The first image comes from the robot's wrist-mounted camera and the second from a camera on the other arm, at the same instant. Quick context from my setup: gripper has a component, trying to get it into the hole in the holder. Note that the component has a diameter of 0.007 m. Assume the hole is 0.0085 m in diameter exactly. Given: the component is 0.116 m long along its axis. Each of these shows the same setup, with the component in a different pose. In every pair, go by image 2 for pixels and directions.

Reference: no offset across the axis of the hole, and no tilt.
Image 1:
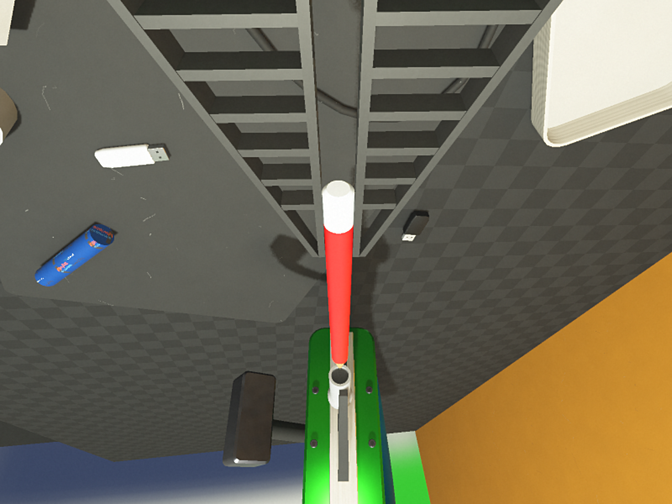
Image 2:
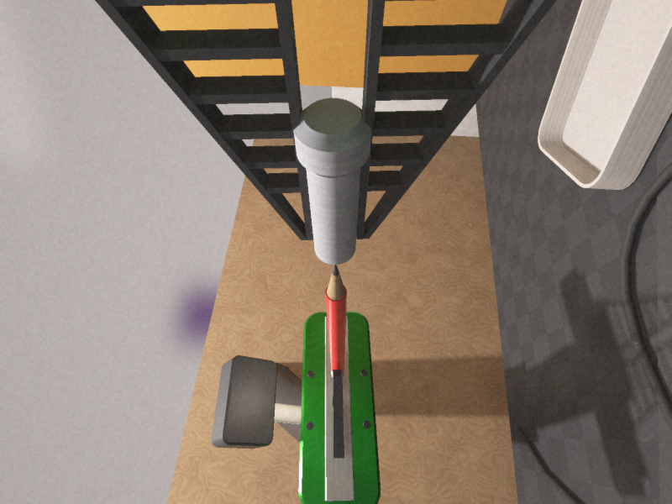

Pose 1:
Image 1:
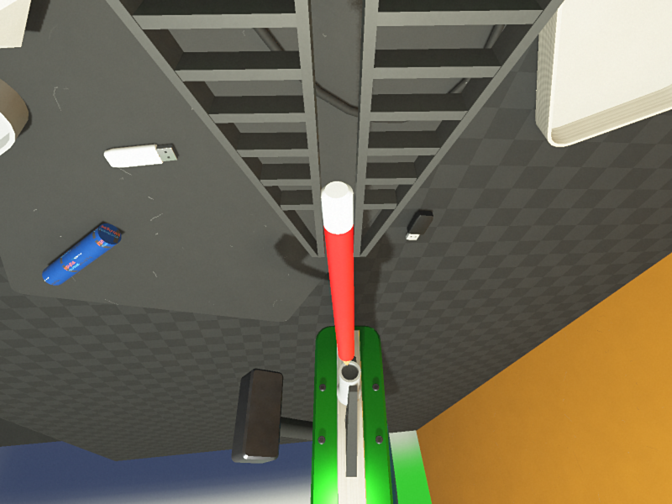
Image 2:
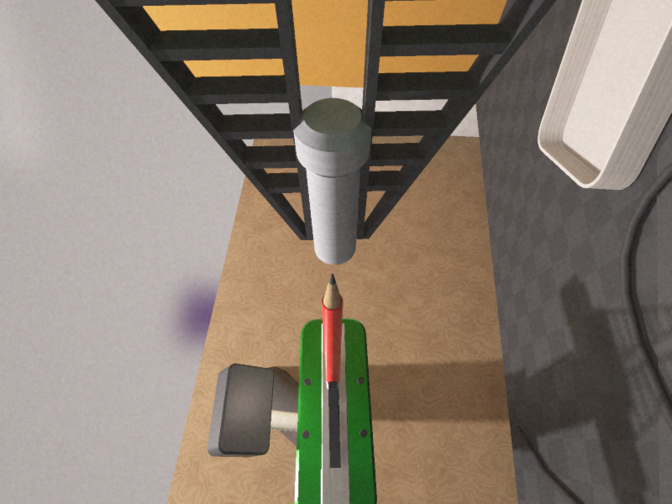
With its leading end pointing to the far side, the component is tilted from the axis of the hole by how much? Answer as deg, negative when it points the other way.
2

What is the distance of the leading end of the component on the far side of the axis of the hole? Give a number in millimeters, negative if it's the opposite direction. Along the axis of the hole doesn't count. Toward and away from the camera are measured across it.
-1.7

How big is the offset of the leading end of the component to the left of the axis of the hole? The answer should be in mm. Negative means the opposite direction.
1.0

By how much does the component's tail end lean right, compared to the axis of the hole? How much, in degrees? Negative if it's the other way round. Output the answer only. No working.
-1
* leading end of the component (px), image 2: (332, 274)

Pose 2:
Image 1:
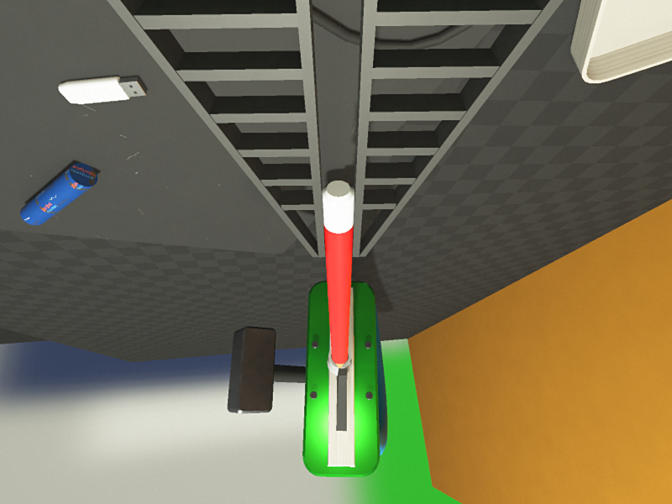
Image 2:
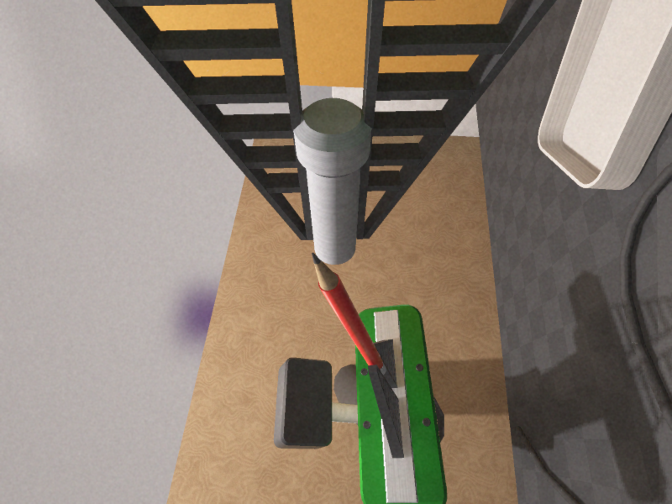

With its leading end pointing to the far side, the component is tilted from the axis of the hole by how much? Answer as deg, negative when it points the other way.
1

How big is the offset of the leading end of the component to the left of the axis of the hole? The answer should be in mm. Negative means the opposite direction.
6.2

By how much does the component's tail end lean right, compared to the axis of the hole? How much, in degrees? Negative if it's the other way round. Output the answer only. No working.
14
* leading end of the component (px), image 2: (312, 253)

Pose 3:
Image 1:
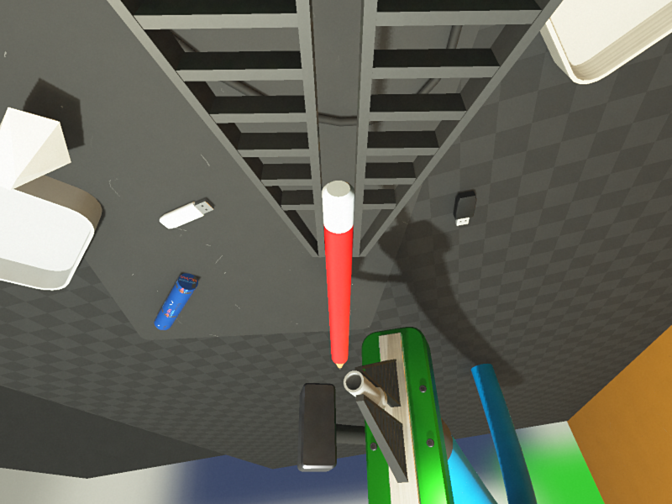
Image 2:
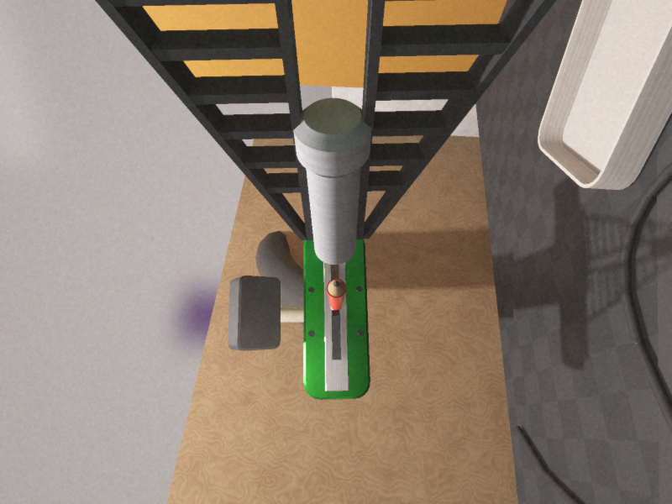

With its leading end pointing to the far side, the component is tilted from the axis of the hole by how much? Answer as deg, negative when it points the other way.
-21

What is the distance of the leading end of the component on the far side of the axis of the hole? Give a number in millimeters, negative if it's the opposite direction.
0.5

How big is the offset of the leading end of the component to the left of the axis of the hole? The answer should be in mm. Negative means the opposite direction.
-0.2

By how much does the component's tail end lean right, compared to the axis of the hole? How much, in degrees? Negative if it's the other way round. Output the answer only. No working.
0
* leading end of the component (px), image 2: (336, 282)

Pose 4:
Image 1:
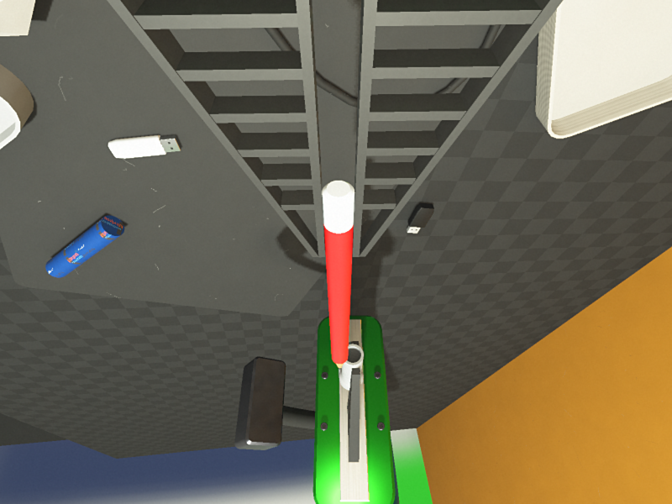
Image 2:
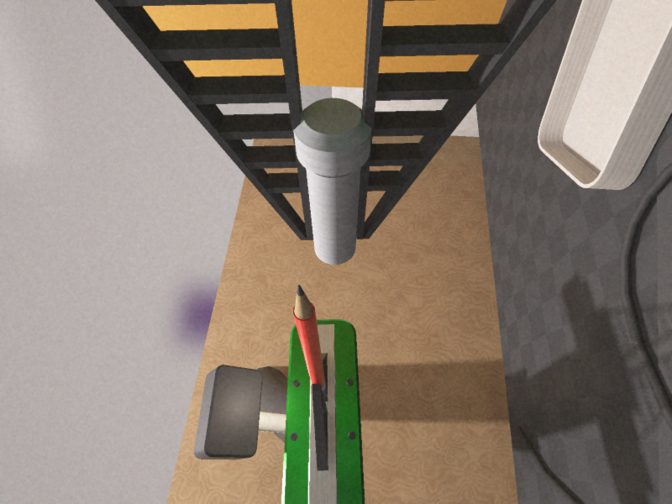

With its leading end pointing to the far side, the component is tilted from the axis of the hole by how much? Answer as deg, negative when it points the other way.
0

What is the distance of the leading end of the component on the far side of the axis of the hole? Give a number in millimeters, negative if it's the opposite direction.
-5.5

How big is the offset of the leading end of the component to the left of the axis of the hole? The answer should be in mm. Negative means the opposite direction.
10.8

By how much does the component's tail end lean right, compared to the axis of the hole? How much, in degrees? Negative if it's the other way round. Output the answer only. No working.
0
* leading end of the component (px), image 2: (299, 285)
